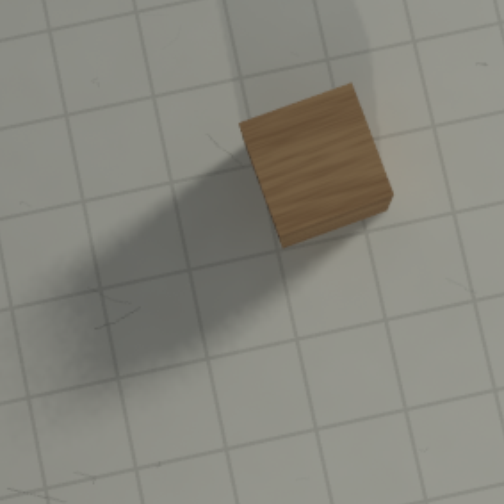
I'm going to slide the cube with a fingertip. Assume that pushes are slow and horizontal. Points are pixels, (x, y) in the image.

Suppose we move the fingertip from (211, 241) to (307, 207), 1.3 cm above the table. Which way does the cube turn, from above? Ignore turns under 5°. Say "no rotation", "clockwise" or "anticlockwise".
anticlockwise
